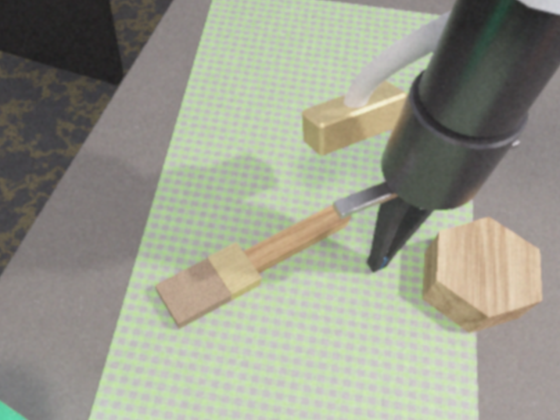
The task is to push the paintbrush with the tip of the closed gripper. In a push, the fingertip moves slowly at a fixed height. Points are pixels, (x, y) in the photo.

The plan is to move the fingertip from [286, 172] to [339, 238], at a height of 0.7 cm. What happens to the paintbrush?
It slides, and turns clockwise by about 15° (seen from above).

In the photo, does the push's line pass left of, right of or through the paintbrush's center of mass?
Right of it

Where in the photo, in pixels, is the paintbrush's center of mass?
[248, 264]

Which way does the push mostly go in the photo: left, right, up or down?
down
